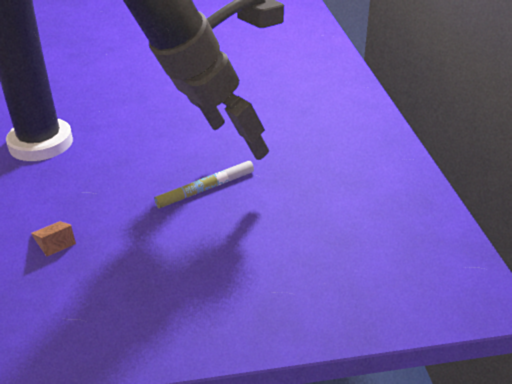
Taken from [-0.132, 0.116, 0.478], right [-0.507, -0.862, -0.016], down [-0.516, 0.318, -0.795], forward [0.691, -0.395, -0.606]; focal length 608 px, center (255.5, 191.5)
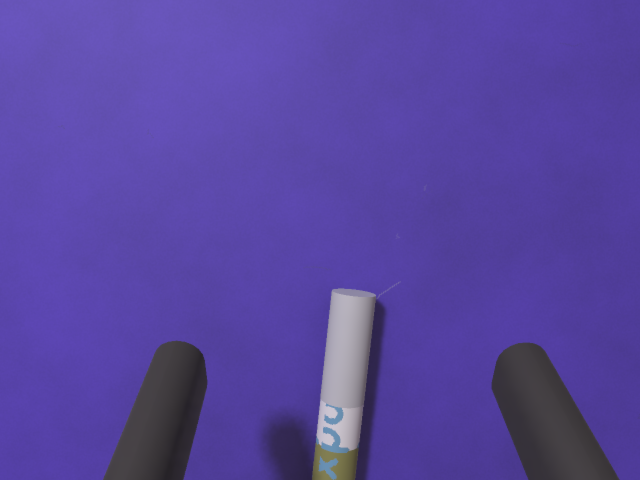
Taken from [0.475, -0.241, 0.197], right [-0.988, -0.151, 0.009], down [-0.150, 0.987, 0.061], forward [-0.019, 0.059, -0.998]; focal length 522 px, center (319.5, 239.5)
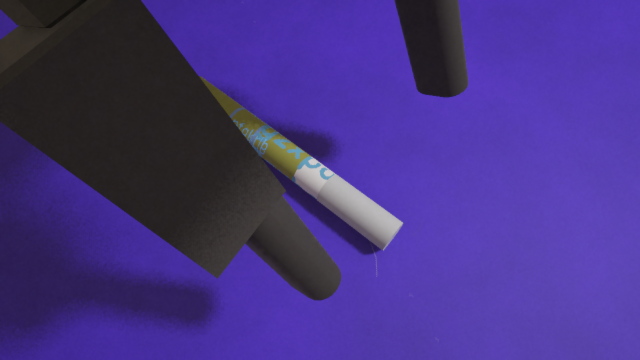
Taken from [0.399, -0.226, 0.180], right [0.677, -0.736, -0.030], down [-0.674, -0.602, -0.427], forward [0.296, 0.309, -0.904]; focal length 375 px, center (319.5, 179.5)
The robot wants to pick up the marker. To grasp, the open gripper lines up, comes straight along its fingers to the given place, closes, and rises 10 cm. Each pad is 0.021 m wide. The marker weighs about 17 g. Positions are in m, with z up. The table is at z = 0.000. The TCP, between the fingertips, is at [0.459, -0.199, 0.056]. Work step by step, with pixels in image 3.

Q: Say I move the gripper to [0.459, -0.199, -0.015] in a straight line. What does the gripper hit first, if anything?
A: Path of the gripper's tip: [384, 169] to [368, 228]
Height above the table: 0.056 m to -0.015 m
After 0.052 m, a finger hits the table at [399, 144].
Answer: The table
